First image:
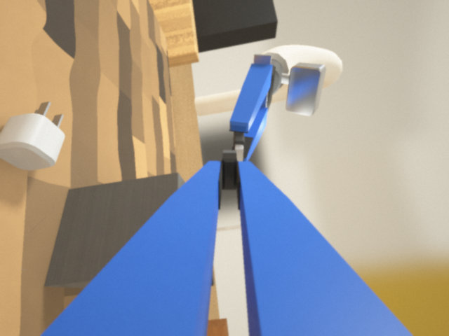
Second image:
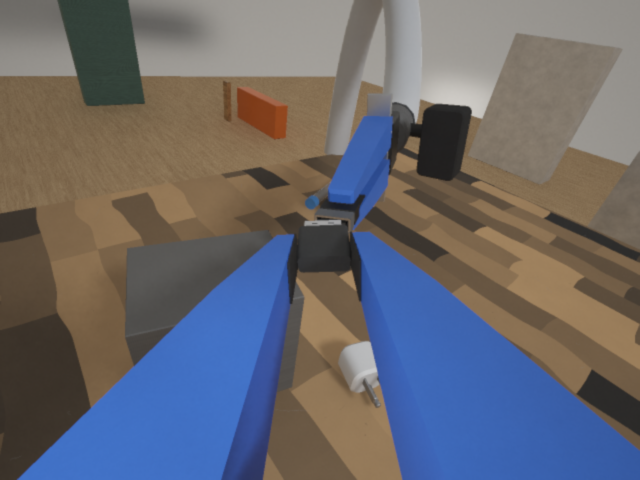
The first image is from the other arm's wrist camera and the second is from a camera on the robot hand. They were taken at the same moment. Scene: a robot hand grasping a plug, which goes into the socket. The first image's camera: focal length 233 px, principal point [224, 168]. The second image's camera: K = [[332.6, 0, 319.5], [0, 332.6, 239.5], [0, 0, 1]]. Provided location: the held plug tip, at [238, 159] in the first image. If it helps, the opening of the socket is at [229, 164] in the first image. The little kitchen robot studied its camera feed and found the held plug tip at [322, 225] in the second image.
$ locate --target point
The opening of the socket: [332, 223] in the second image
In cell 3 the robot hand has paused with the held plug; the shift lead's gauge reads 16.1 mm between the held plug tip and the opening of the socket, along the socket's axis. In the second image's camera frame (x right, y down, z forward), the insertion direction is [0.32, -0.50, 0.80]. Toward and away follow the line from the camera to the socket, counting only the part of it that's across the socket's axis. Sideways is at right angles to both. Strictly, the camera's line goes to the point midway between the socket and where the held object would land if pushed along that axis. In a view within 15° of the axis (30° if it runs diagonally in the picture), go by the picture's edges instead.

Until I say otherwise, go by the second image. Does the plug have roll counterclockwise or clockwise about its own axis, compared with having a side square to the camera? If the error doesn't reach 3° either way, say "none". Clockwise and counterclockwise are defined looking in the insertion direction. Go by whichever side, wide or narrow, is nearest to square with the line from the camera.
none
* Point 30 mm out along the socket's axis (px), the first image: [229, 154]
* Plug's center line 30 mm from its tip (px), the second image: [324, 257]
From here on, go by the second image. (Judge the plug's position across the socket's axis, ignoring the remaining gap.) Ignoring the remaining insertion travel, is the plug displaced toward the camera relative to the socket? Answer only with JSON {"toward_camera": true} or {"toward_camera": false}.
{"toward_camera": true}
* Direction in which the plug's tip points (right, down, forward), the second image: [-0.01, -0.52, 0.85]
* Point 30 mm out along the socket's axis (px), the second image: [315, 251]
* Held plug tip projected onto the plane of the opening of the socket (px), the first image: [239, 165]
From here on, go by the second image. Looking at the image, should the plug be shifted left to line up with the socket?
No
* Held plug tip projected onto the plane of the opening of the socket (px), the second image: [331, 212]
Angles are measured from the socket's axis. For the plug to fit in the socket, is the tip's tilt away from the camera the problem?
Yes
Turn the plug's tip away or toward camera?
toward
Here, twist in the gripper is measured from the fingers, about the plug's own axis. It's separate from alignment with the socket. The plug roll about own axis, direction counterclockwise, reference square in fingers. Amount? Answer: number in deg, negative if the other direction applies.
0.0
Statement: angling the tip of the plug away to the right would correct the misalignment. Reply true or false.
true
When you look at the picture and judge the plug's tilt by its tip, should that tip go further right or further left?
The tip should go further right.
